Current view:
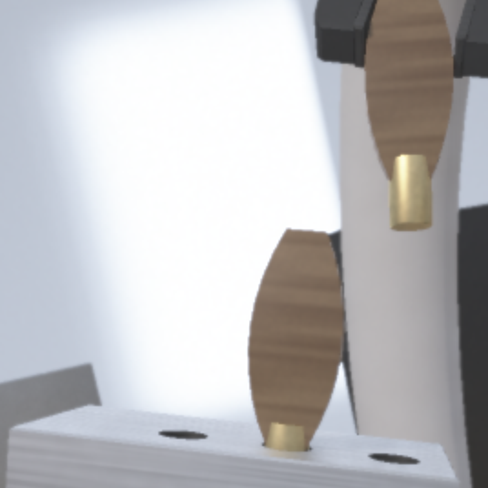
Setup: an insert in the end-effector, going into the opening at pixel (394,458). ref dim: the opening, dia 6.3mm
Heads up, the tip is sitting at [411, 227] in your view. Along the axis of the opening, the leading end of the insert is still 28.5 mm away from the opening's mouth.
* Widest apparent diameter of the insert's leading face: 43 px
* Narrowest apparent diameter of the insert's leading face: 8 px
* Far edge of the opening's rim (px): [394, 454]
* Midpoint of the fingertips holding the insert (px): [407, 53]
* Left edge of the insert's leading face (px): [389, 228]
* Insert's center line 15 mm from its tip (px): [408, 110]
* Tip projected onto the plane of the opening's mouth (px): [387, 445]
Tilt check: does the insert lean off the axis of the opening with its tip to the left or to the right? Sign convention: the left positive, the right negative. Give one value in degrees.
-7
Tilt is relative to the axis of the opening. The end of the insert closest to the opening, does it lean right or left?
It leans right.
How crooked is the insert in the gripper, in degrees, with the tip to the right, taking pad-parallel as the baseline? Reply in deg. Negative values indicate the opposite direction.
13
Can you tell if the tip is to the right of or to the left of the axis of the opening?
Left
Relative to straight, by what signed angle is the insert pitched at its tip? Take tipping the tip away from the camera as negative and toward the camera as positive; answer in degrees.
+4°
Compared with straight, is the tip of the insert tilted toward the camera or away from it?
The tip is tilted 4° toward the camera.
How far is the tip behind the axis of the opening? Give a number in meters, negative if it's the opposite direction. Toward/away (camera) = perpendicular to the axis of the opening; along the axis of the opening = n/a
0.010
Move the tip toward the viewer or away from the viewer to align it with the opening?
Toward
